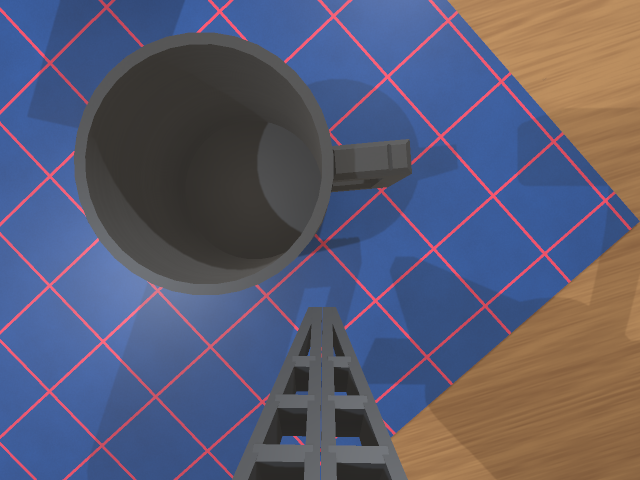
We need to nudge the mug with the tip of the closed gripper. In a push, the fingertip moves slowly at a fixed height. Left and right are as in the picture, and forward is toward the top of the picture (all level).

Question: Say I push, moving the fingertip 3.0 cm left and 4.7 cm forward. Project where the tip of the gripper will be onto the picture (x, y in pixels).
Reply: (232, 172)

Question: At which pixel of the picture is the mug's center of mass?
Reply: (253, 183)

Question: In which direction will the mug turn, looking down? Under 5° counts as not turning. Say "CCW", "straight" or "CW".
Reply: straight

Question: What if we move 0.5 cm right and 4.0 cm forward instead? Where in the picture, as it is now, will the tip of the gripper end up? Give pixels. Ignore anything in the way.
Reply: (337, 195)

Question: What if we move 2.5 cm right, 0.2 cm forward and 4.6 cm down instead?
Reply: (374, 282)

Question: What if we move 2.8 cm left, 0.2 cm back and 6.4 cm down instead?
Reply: (270, 285)
